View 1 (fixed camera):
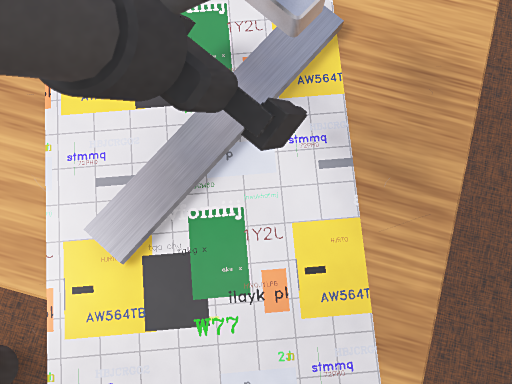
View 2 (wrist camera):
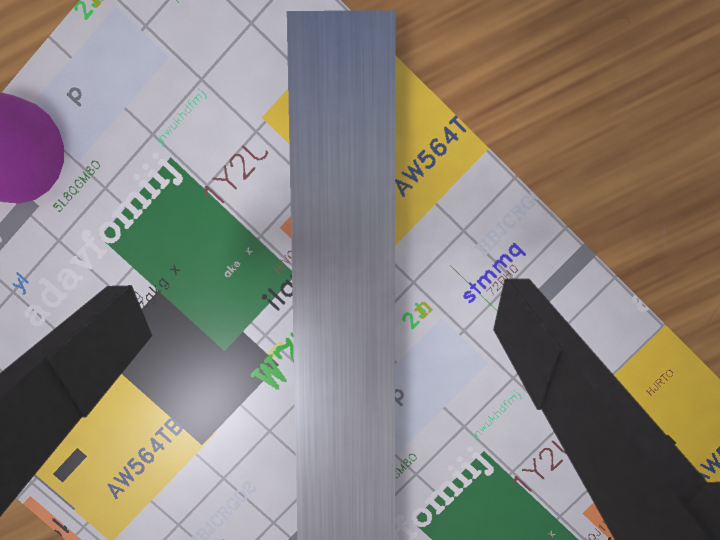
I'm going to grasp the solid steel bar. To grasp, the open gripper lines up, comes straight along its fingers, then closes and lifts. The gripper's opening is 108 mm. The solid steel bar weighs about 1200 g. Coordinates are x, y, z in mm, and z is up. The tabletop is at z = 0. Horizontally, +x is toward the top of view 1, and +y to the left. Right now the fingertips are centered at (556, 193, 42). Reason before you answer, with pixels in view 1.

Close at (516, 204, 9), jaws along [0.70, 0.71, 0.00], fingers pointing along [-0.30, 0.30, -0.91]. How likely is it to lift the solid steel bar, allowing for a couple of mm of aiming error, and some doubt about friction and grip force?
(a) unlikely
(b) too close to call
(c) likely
Open fingertips: (182, 92) and (275, 180)
Their height above the table: 9 mm
Way in: clear.
The fingers overlap it by 10 mm from their tips.
Width at the pads: 39 mm
Once gripped, the pads press on it head-on.
Weight: about 1200 g
Center of mass: (219, 123)
The pads can hold that.
Answer: c
